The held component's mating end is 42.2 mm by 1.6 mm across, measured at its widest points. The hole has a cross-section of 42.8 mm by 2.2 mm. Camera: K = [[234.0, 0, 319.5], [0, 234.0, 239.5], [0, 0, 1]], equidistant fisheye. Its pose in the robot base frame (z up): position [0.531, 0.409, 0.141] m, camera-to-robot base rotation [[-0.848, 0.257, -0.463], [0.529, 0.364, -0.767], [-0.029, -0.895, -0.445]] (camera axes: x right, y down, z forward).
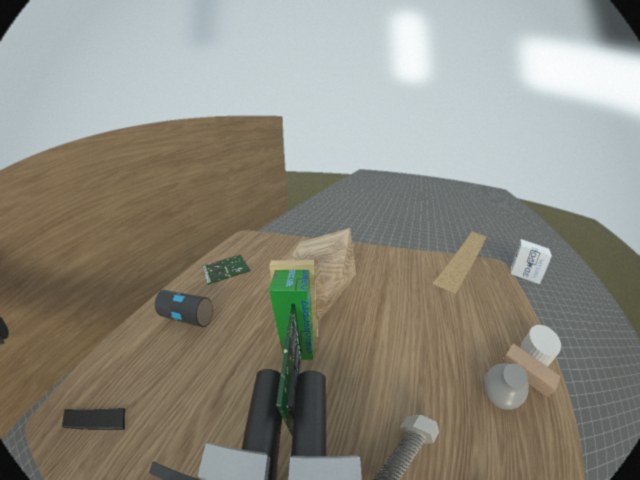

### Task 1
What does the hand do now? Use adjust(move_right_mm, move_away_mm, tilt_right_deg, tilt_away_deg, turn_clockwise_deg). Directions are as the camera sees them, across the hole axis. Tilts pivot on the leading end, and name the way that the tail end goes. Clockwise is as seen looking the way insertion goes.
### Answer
adjust(0.0, 0.0, 0, 0, 0)

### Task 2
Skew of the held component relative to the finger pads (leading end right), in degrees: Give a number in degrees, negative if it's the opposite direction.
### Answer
0

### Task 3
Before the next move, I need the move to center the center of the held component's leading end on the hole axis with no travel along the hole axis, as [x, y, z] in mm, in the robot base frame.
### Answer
[0.0, 0.0, 0.0]

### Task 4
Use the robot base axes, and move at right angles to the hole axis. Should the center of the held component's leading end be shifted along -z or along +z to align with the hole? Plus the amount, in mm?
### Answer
0.0 mm

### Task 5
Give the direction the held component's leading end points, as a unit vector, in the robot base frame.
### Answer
[-0.54, -0.84, 0.00]
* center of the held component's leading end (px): [296, 335]
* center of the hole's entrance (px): [296, 331]
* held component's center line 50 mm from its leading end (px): [287, 422]
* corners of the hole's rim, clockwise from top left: [290, 303], [295, 303], [301, 354], [298, 354]
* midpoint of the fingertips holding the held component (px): [291, 378]
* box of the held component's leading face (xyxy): [290, 308, 301, 357]
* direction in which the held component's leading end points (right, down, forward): [0.01, -0.45, 0.90]
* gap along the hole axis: 2.8 mm
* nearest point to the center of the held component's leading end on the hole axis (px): [296, 335]
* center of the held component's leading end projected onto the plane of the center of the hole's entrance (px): [296, 331]
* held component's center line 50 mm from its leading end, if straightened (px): [287, 422]
